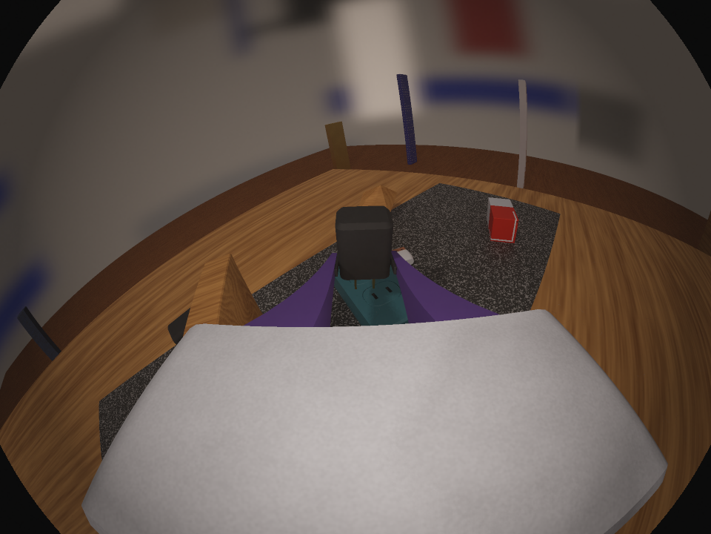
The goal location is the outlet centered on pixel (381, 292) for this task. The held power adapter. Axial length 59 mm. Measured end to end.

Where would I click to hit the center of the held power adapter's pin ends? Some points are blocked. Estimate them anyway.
(364, 286)
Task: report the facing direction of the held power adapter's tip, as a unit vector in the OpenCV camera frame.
[0.03, 0.74, 0.68]
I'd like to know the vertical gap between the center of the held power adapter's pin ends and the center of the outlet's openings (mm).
15.9 mm
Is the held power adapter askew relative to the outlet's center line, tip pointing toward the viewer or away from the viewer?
Away
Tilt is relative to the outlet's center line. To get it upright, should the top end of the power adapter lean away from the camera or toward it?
away
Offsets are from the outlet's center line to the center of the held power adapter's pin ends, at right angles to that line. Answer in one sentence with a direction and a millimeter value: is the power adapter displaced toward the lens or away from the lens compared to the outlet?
It is displaced 7.5 mm toward the lens.
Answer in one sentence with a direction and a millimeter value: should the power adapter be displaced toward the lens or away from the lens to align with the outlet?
It should be displaced 7.5 mm away from the lens.
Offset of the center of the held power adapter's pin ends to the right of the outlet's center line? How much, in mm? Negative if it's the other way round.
-12.0
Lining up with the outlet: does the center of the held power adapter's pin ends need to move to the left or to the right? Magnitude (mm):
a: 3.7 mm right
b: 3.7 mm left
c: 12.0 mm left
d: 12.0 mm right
d
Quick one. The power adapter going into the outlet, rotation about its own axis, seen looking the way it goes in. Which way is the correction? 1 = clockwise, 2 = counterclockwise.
2
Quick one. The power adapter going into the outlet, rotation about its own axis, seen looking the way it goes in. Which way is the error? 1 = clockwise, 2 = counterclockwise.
1
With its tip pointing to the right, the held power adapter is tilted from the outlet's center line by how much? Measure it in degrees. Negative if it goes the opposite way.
-7
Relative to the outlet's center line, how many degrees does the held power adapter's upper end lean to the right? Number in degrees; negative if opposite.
7
